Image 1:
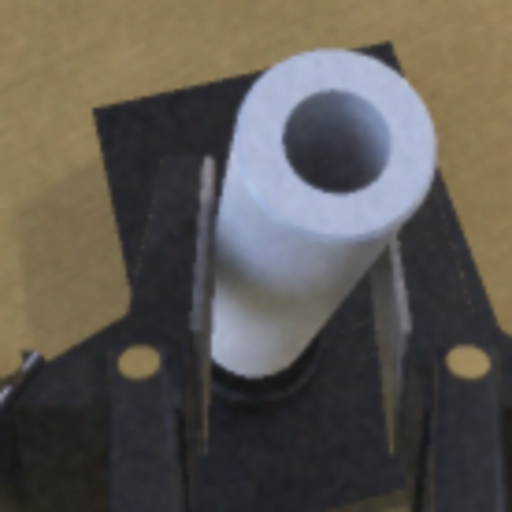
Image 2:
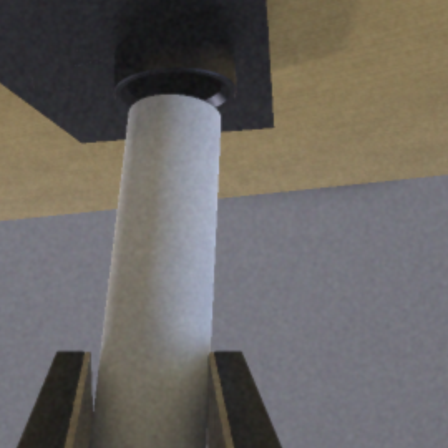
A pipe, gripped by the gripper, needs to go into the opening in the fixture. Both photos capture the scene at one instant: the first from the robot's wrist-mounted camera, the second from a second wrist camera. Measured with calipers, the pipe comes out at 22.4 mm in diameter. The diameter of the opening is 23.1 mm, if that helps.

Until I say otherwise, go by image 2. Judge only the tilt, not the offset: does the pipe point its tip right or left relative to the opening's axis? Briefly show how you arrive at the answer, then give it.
Tip at x=174, y=118
50 mm back along its center line: x=157, y=331
If it were straight, that would be at x=177, y=331
The difference has a component of 19.4 px left
At about 4.64 px/mm, that's 19.4 / 4.64 = 4.2 mm
Its rear end leans asin(4.2 / 50) = 5° that way, so its tip points right
Final answer: Right
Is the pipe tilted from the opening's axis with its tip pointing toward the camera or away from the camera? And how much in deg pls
8° away
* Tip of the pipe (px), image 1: x=254, y=317
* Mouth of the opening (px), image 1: x=254, y=326
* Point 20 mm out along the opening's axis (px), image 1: x=253, y=293
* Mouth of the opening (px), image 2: x=174, y=95
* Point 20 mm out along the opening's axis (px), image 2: x=175, y=174
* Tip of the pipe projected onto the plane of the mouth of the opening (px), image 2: x=174, y=95
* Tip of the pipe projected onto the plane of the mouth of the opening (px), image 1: x=254, y=327
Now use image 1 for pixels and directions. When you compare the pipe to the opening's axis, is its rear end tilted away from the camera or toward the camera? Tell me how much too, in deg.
8° toward
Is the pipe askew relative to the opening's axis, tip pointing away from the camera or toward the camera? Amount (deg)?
8° away
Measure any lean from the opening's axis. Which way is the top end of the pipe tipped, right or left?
It's tipped right.
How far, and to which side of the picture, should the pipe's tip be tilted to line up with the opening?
5° to the right
